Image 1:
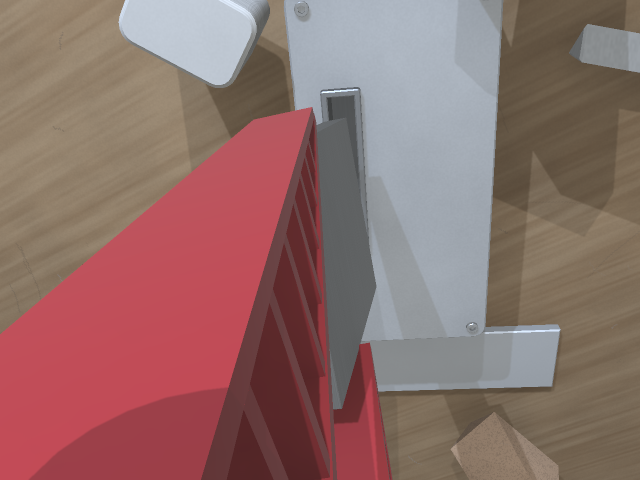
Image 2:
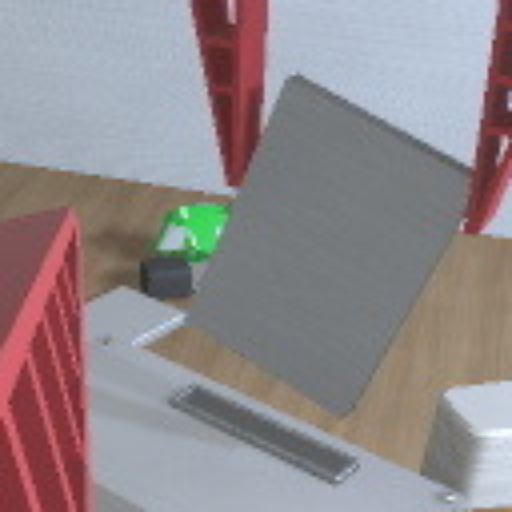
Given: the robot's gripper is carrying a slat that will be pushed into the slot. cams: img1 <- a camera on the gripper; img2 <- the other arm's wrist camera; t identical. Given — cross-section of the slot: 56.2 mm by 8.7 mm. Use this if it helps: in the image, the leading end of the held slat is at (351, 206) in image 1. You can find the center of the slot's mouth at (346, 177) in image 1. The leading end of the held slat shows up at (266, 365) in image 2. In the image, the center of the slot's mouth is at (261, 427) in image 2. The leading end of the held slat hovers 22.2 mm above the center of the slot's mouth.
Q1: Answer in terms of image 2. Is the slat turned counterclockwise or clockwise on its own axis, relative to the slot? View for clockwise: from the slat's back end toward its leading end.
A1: Counterclockwise
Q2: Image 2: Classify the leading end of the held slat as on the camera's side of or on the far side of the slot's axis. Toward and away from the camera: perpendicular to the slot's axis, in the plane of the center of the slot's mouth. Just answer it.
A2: Camera's side
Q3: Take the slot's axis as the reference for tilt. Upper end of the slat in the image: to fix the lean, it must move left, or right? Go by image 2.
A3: left
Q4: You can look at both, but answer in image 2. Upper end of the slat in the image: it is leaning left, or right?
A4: right
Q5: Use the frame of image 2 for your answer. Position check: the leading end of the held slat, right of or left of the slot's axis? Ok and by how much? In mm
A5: Left, 1.1 mm
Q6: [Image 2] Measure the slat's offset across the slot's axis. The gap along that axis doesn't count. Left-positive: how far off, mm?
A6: 1.1 mm
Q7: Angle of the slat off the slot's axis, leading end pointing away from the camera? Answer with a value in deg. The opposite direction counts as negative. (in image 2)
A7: 0.7
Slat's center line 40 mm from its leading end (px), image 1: (329, 240)
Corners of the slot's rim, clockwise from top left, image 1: (327, 98), (353, 96), (363, 247), (339, 248)
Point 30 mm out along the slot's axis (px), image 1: (346, 216)
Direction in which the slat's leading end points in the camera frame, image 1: [0.19, -0.27, 0.95]
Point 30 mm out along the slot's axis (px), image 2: (274, 340)
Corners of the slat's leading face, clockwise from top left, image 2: (183, 320), (194, 313), (352, 412), (343, 421)
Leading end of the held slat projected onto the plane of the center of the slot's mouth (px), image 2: (257, 429)
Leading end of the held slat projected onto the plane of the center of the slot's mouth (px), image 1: (350, 178)
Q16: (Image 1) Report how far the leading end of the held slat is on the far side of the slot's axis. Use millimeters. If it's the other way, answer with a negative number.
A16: 0.3
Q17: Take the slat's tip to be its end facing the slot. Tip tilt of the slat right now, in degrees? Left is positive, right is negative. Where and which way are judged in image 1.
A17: -8.1°
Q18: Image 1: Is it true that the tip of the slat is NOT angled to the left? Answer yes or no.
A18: yes
